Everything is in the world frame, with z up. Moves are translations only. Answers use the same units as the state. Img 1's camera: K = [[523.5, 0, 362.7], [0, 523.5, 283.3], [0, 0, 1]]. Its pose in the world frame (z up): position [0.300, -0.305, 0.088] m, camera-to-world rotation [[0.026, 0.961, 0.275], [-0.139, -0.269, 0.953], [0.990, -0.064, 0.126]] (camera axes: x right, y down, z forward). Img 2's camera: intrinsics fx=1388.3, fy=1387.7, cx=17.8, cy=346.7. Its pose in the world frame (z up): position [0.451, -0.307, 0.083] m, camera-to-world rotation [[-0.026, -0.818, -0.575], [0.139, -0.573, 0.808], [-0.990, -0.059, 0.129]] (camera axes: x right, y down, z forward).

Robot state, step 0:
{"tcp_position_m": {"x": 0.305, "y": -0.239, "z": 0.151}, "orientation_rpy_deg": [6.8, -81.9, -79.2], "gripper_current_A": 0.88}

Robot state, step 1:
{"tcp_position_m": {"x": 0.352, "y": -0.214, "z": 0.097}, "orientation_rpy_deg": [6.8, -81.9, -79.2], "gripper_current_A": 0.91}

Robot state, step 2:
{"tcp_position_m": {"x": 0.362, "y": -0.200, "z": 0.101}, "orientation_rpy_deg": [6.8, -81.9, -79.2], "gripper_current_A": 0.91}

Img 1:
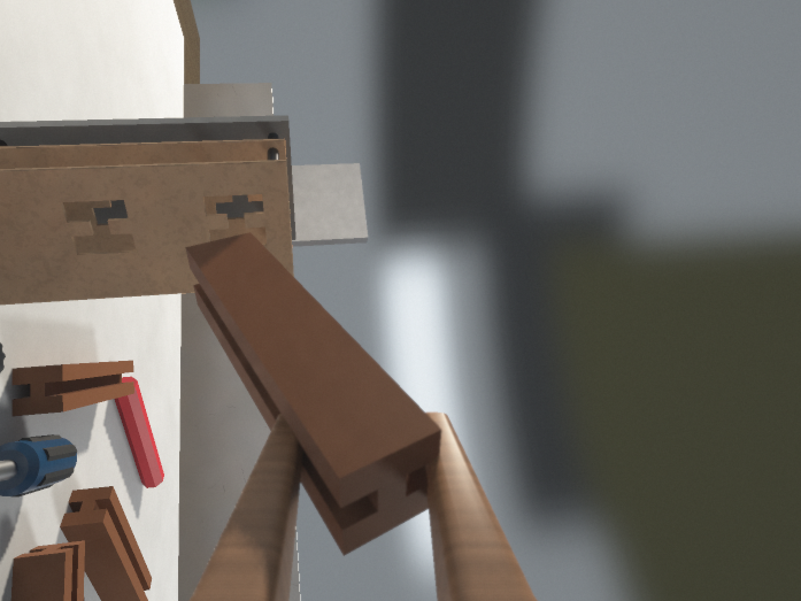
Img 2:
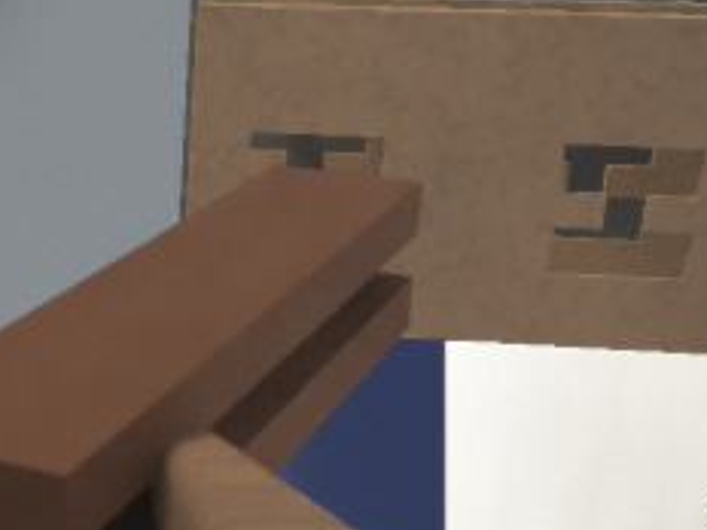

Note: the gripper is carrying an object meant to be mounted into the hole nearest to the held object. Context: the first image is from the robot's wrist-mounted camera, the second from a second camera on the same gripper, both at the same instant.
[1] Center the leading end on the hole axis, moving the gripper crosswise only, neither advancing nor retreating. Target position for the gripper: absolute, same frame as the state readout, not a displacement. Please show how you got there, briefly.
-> Now at {"x": 0.362, "y": -0.200, "z": 0.101}
Move by {"x": -0.001, "y": 0.000, "z": 0.002}
x: 0.362 - 0.001 = 0.361
y: -0.200 + 0.000 = -0.200
z: 0.101 + 0.002 = 0.103
Answer: {"x": 0.361, "y": -0.200, "z": 0.103}
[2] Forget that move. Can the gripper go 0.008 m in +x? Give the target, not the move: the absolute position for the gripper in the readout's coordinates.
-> {"x": 0.370, "y": -0.200, "z": 0.101}
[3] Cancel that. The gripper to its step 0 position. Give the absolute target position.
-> {"x": 0.305, "y": -0.239, "z": 0.151}
